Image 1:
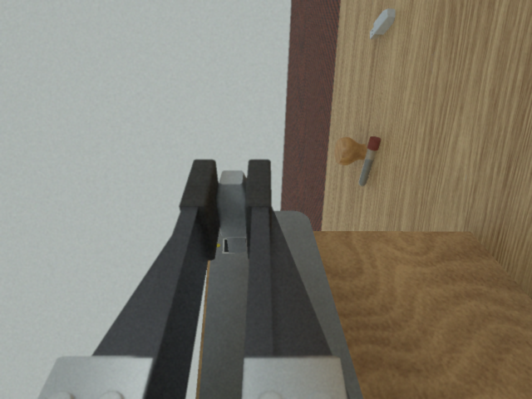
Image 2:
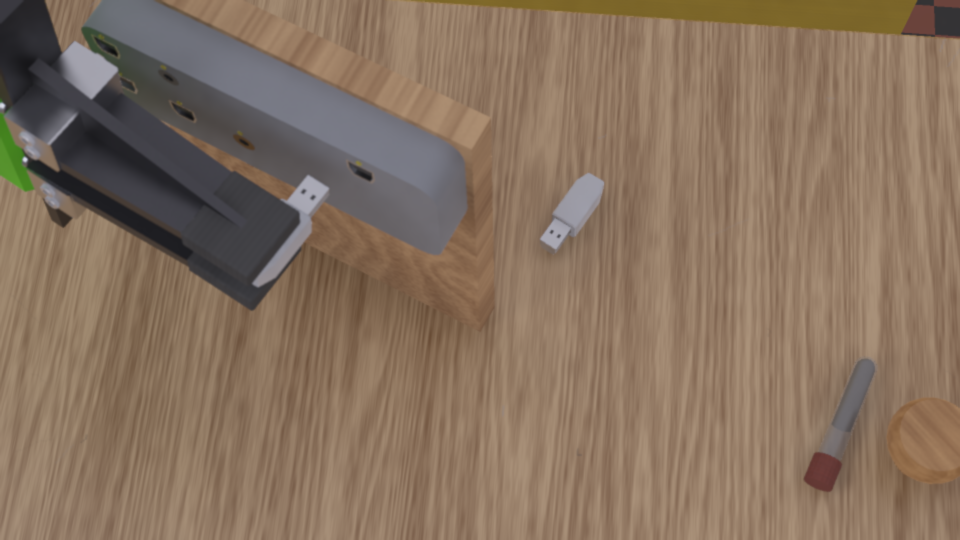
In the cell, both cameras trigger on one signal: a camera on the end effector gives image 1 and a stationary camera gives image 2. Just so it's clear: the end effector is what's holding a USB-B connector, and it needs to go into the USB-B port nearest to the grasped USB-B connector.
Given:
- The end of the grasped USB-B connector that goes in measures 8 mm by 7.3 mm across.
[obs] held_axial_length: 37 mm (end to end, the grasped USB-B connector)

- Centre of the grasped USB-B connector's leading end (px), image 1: (238, 246)
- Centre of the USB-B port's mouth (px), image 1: (232, 245)
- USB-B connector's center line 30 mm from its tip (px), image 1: (233, 192)
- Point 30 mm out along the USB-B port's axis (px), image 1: (233, 194)
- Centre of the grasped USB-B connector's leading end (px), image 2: (319, 186)
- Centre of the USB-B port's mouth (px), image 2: (361, 172)
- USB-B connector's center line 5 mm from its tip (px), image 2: (309, 198)
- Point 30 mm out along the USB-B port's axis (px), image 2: (311, 250)
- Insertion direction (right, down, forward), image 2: [0.48, -0.82, 0.32]
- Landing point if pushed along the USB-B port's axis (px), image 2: (334, 162)
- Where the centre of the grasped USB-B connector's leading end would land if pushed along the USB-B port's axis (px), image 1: (237, 261)
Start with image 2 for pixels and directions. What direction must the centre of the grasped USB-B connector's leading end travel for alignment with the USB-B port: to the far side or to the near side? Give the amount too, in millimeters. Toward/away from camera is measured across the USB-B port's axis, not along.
Near side, 5 mm
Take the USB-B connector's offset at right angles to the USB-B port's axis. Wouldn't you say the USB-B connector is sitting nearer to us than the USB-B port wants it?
No
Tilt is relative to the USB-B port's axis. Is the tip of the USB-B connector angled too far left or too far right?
Too far right
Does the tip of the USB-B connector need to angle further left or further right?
Further left
